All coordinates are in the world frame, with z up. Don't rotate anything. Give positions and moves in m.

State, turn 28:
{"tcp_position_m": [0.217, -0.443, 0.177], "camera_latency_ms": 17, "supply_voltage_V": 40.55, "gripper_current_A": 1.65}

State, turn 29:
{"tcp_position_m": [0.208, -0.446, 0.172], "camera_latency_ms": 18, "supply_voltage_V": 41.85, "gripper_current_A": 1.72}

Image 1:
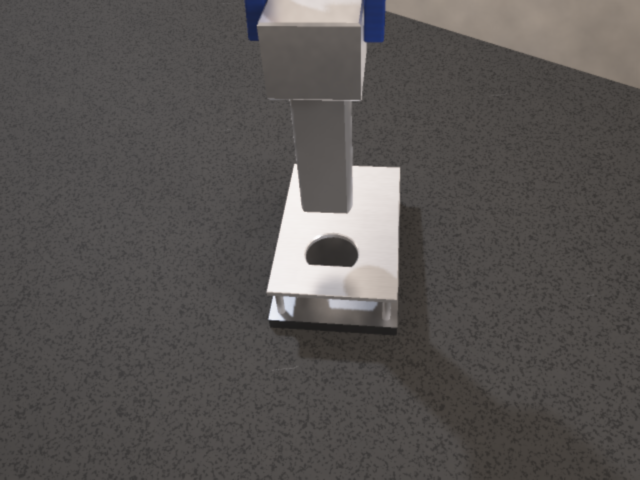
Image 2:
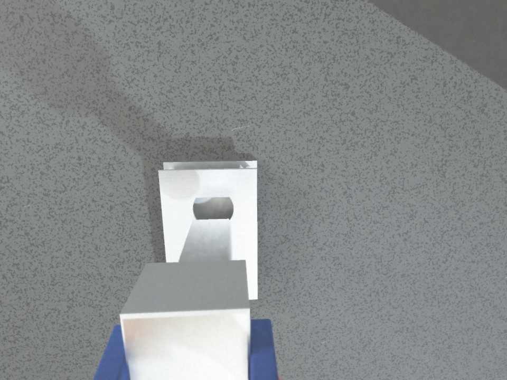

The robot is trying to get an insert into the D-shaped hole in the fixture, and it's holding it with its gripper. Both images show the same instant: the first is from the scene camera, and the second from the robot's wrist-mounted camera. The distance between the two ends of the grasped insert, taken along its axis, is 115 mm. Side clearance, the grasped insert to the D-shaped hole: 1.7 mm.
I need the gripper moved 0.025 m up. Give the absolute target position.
[0.208, -0.446, 0.197]

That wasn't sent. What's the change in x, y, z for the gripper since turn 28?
[-0.009, -0.003, -0.005]

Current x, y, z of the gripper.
[0.208, -0.446, 0.172]
